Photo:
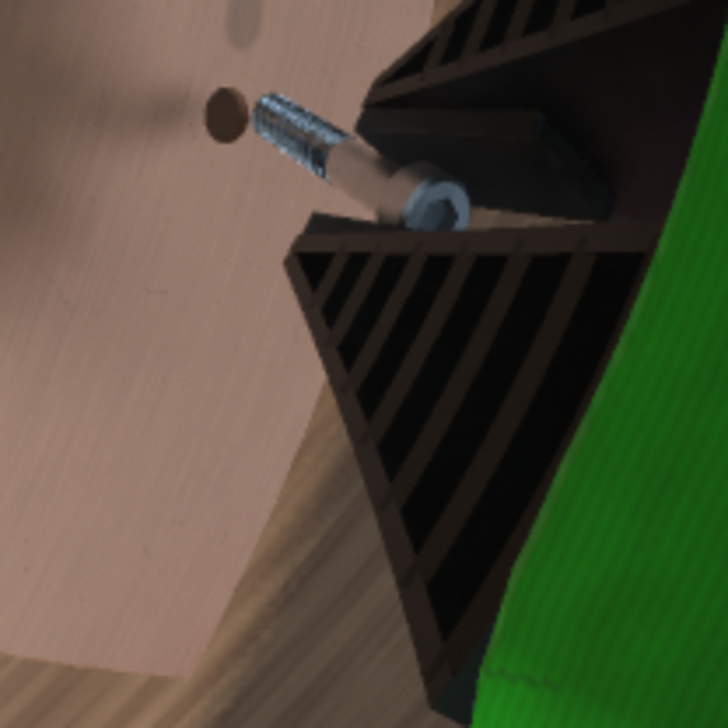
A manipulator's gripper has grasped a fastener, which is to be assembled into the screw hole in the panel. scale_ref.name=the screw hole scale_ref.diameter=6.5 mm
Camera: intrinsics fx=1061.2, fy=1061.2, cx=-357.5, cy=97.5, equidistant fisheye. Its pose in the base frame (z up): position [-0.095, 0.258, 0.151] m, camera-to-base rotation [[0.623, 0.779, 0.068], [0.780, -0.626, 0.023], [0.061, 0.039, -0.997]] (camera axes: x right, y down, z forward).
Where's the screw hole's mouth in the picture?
[226, 115]
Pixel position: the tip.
[269, 115]
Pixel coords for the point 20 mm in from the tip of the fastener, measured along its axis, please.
[362, 173]
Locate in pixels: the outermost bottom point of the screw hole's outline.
[224, 144]
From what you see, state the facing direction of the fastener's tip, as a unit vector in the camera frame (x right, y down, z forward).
[0.10, -0.25, 0.96]
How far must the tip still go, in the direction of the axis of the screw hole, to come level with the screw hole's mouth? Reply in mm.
8.7 mm
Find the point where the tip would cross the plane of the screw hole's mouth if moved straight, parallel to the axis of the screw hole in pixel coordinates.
[224, 110]
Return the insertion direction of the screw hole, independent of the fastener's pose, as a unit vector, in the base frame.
[0.00, 0.00, -1.00]
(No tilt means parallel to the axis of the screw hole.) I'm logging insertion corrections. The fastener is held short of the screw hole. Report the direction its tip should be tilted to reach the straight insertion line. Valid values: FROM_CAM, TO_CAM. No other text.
TO_CAM
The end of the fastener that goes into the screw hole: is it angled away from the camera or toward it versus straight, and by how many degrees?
Away from the camera, 8°
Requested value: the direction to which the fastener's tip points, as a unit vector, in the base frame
[-0.06, 0.26, -0.96]
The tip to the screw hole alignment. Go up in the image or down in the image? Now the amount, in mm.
0.5 mm down
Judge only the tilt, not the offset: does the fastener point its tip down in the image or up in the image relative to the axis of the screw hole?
Up
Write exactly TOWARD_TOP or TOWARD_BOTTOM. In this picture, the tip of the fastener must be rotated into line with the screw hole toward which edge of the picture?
TOWARD_BOTTOM
